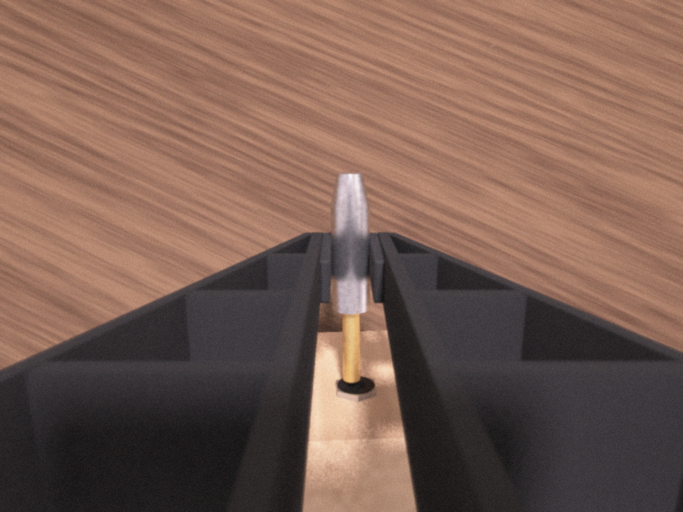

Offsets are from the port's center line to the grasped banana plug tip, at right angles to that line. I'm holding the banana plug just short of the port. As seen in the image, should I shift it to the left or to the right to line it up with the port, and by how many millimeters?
To the right, 1 mm
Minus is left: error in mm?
-1 mm
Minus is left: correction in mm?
1 mm
